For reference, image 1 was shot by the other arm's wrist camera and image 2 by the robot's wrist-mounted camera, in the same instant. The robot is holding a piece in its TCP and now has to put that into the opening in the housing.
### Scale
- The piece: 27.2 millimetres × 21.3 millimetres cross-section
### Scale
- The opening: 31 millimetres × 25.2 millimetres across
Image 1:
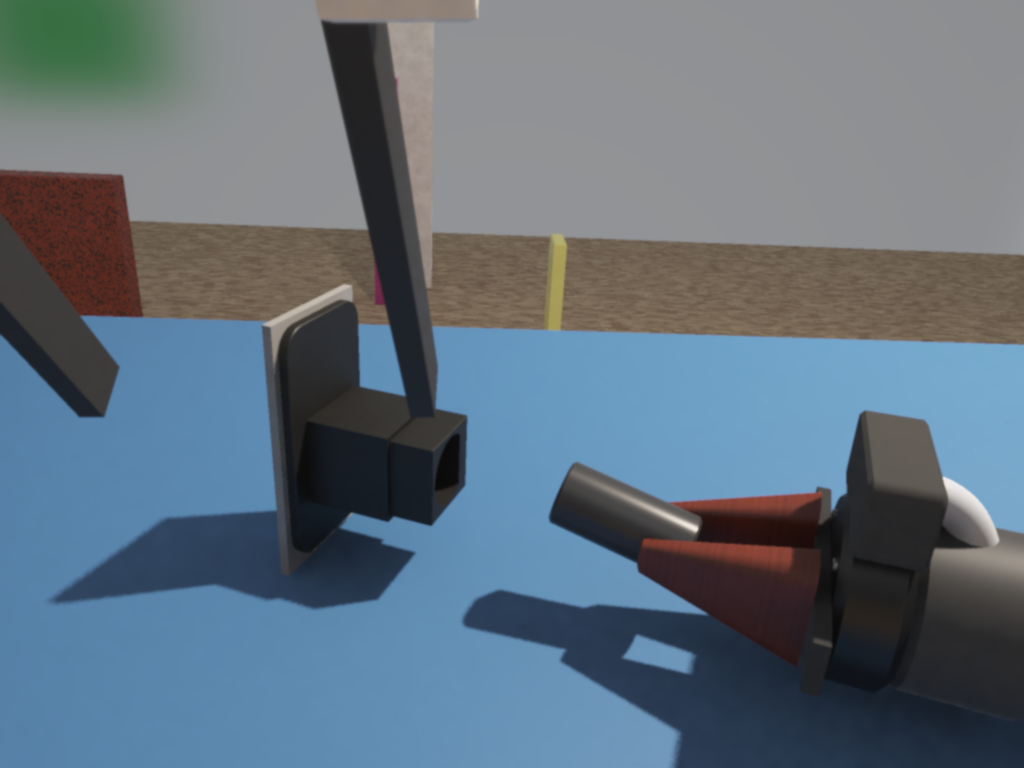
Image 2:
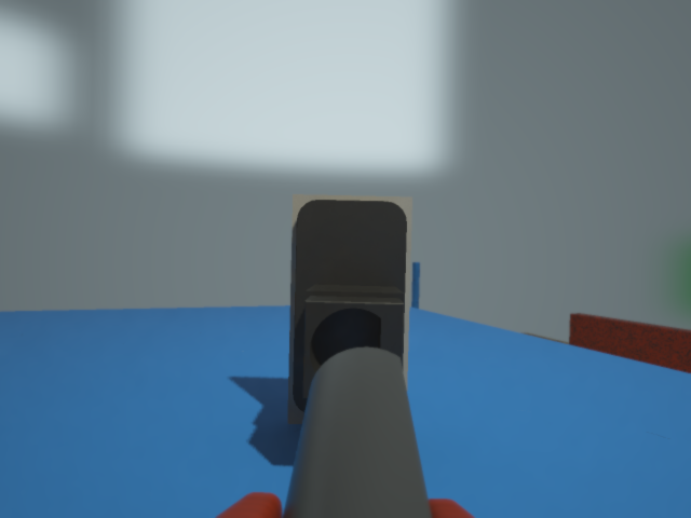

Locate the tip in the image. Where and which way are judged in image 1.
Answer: (561, 490)
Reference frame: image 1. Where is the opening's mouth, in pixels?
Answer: (450, 469)
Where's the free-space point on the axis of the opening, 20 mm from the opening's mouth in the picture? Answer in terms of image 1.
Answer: (494, 479)
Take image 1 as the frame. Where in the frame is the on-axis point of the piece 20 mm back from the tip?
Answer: (606, 511)
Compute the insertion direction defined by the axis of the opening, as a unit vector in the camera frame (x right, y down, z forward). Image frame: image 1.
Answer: [-0.94, -0.18, 0.30]
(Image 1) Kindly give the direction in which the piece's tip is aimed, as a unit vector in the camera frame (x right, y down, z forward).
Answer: [-0.90, -0.39, 0.19]
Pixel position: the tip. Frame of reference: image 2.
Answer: (365, 396)
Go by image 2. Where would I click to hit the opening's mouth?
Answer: (353, 351)
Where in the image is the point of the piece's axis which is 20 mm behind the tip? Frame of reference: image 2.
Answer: (366, 452)
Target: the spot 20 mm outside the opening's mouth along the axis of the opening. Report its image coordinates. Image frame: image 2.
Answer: (352, 366)
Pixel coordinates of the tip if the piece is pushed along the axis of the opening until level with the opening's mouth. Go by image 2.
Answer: (362, 351)
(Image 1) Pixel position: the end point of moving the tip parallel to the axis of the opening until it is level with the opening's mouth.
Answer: (453, 465)
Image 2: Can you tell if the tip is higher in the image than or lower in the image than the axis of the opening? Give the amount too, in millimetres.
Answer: 0 mm
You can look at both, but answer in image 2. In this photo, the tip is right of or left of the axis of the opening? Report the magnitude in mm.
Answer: 3 mm right
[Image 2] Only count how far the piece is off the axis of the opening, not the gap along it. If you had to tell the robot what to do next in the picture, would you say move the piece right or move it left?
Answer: I'd say move it left.
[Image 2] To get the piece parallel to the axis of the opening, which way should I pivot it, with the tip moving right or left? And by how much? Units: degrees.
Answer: 0°
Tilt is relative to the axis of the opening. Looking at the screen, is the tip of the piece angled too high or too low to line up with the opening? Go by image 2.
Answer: Too high
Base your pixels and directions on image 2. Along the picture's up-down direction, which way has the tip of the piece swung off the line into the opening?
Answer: Upward
